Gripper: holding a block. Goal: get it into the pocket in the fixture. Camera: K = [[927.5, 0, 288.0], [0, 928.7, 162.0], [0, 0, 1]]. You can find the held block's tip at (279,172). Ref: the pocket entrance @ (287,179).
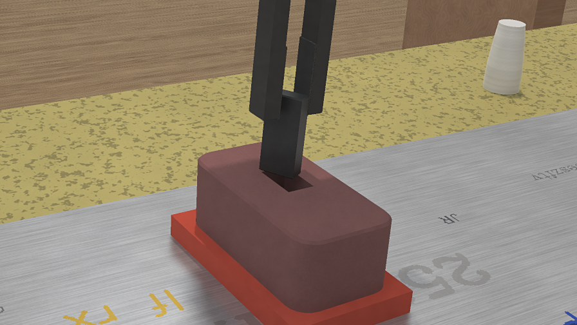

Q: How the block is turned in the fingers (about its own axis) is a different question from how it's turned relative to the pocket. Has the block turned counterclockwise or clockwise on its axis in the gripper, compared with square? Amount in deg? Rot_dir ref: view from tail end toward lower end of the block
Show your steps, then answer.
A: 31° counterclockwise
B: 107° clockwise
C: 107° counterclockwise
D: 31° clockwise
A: Across its lower end, its midline runs from (264,167) to (295,176)
Square in the fingers, that would run from (270,165) to (289,179)
So it's rolled about 31° counterclockwise
Final answer: A

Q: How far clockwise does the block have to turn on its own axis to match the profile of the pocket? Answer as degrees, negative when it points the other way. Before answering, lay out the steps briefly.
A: Across its lower end, its midline runs from (264,167) to (295,176)
Matched to the pocket, that would run from (270,165) to (289,179)
So it's rolled about 31° counterclockwise
Final answer: 31

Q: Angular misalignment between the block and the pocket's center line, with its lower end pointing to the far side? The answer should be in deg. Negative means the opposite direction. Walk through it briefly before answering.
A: Lower end at (279,172)
30 mm back along its center line: (287,102)
If it were straight, that would be at (284,102)
The difference has a component of 0.7 px to the far side
At about 0.92 px/mm, that's 0.7 / 0.92 = 0.8 mm
Its tail end leans asin(0.8 / 30) = 2° that way, so its lower end points to the near side
Final answer: -2

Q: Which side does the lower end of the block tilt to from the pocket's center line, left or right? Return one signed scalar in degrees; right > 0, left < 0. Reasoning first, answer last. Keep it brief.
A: Lower end at (279,172)
30 mm back along its center line: (287,102)
If it were straight, that would be at (284,102)
The difference has a component of 2.8 px right
At about 2.56 px/mm, that's 2.8 / 2.56 = 1.1 mm
Its tail end leans asin(1.1 / 30) = 2° that way, so its lower end points left
Final answer: -2

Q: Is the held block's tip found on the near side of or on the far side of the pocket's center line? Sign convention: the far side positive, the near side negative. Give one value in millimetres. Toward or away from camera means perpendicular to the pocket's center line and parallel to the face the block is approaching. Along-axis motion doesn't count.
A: 5.0

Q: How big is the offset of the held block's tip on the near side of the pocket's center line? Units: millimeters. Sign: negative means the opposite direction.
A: -5.0

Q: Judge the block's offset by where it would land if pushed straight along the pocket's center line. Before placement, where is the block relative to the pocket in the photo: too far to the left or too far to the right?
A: It's too far to the left.

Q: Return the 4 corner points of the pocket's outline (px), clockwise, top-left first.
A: (261,171), (285,166), (313,186), (288,192)

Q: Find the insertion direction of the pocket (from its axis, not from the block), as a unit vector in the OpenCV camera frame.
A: [-0.07, 0.91, 0.42]

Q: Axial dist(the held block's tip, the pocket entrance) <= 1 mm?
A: Yes

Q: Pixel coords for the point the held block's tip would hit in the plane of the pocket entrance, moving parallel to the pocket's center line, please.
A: (279,173)
